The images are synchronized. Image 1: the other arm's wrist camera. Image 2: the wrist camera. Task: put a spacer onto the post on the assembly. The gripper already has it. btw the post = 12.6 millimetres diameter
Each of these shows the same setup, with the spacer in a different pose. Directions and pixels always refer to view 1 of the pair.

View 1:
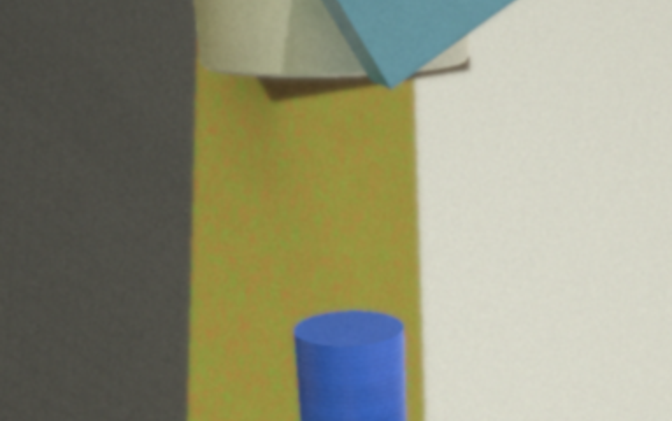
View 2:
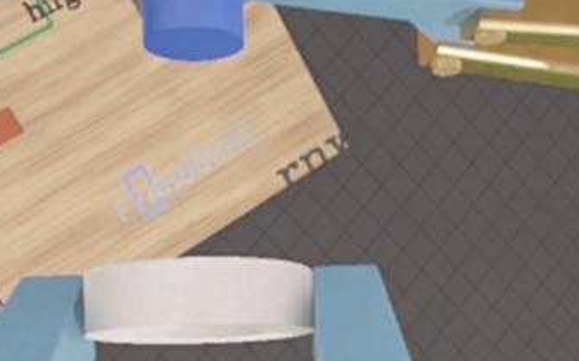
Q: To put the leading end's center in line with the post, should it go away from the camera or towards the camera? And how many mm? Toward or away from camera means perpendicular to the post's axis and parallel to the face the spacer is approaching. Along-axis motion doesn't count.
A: 0 mm
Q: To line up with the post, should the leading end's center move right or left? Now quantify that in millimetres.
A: 0 mm
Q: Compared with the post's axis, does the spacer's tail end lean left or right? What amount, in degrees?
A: 0.0 degrees
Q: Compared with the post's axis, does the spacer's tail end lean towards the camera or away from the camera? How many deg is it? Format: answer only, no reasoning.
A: 0.0 degrees
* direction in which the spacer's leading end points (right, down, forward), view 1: [0.02, 0.89, 0.45]

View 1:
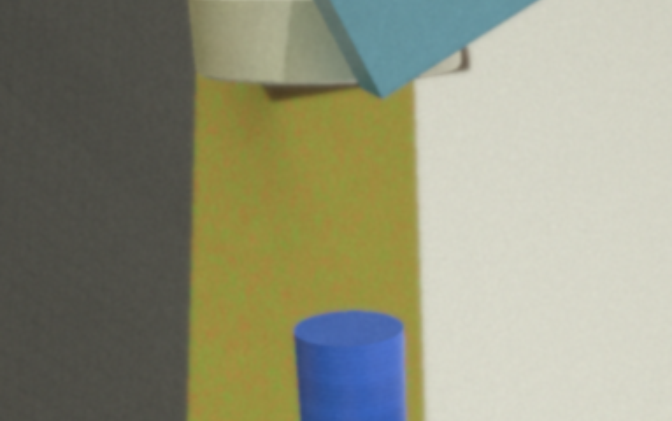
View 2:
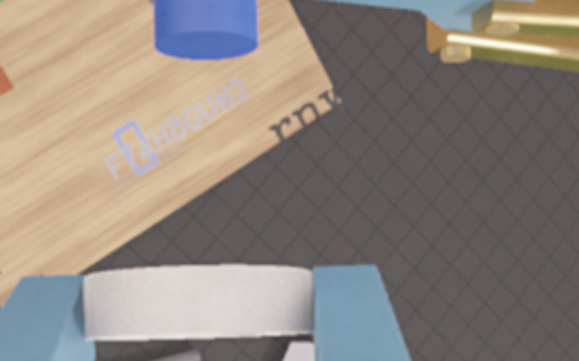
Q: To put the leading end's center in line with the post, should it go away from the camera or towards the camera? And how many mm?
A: towards, 2 mm
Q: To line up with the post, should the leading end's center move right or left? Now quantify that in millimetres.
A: right, 1 mm
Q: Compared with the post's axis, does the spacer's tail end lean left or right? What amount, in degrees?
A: 0.0 degrees
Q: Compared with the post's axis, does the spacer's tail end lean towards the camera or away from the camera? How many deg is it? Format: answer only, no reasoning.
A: 0.0 degrees
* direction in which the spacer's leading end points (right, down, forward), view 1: [0.02, 0.89, 0.45]

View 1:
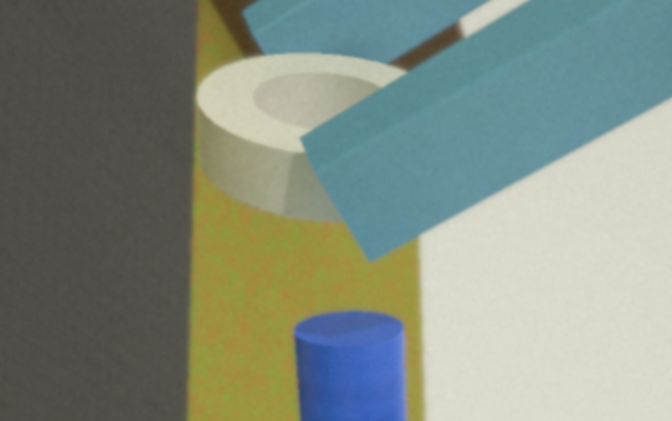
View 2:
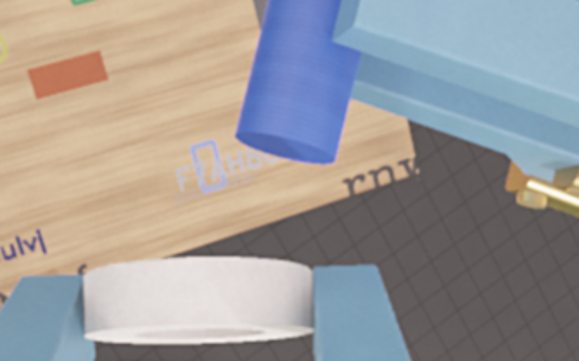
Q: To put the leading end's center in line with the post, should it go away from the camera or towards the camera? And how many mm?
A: towards, 6 mm
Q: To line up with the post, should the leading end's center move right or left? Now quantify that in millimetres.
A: right, 2 mm
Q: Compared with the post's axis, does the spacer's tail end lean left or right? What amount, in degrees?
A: right, 5.3 degrees
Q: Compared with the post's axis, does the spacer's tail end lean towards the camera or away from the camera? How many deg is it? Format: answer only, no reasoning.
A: towards, 14.7 degrees
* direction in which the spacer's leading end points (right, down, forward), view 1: [-0.10, 0.75, 0.66]

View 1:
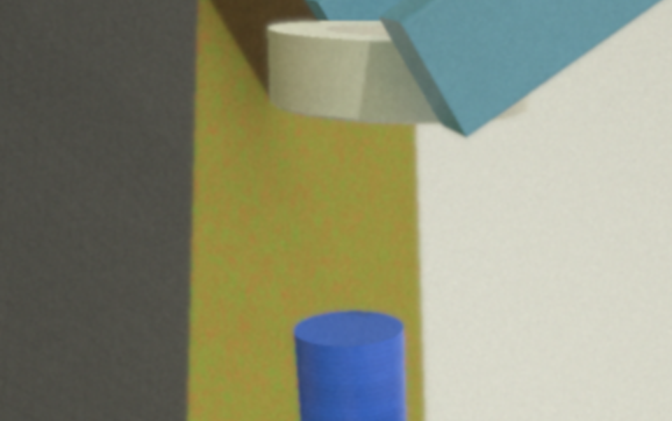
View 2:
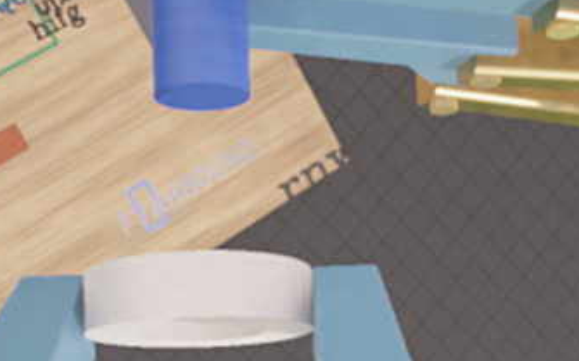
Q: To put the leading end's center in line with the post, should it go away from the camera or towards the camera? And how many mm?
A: towards, 2 mm
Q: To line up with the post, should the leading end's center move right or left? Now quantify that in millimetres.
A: left, 7 mm
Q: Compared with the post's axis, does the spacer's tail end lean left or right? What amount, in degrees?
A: right, 2.8 degrees
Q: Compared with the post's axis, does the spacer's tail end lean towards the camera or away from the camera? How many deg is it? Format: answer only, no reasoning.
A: away, 0.3 degrees
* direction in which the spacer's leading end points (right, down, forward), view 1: [-0.03, 0.89, 0.45]
